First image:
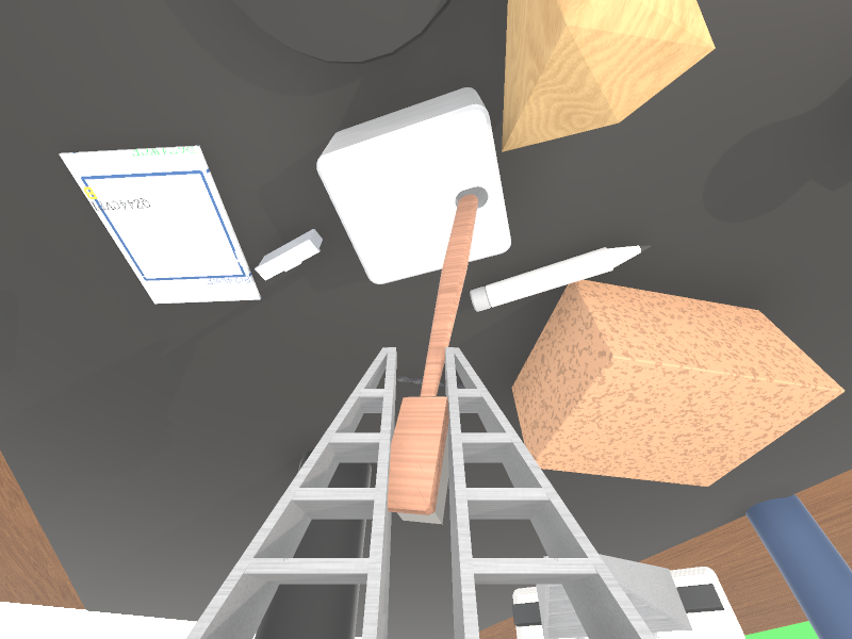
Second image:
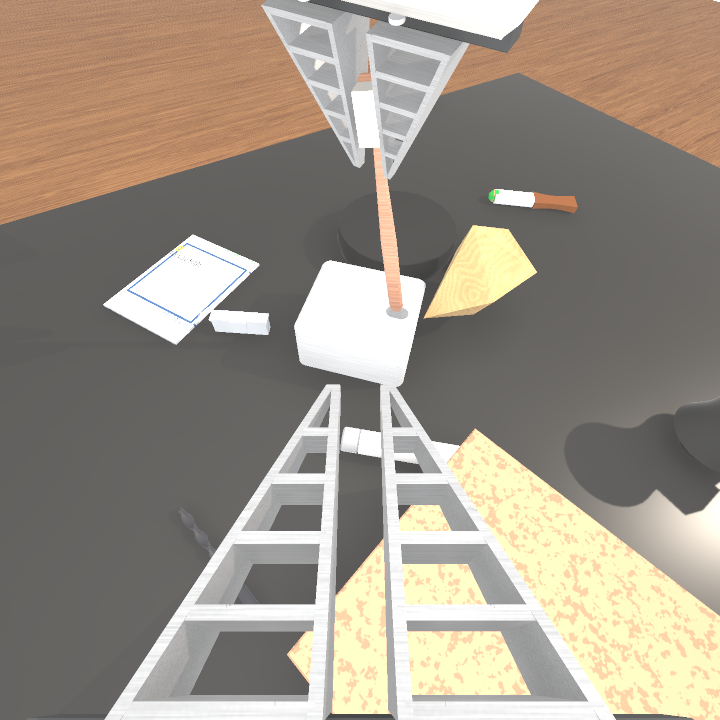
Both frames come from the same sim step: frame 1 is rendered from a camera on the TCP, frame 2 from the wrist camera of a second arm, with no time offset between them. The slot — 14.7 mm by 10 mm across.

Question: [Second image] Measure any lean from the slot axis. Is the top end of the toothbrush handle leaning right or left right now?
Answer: Left
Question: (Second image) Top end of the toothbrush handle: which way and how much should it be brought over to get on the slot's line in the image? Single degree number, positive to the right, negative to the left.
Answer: 11°
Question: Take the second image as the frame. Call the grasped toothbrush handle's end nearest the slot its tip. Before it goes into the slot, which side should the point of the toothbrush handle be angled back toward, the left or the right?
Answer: It should be angled back toward the left.
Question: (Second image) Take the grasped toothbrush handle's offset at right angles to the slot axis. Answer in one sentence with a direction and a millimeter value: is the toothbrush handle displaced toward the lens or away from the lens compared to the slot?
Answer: It is displaced 1.5 mm away from the lens.
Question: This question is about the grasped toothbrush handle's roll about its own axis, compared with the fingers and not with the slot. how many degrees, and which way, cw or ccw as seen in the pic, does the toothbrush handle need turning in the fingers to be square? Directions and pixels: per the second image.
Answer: 17° cw
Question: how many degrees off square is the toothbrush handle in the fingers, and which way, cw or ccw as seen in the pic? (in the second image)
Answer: 17° ccw
